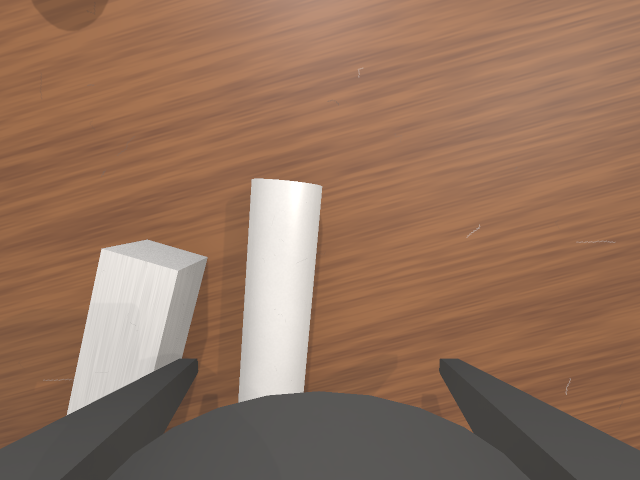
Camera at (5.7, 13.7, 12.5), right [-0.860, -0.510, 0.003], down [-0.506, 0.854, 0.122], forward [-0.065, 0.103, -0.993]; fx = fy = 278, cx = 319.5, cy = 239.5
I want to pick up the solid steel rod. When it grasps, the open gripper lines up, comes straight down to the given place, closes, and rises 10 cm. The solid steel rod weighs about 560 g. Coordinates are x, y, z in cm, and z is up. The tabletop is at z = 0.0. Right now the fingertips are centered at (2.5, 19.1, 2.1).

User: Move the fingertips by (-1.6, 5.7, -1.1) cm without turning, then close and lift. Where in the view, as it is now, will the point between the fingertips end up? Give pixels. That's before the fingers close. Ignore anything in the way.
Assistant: (285, 468)

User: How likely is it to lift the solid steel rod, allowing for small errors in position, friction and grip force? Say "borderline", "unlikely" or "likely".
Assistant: unlikely

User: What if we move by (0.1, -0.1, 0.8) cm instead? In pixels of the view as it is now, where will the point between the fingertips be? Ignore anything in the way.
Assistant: (317, 374)

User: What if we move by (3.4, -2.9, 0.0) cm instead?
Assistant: (279, 260)
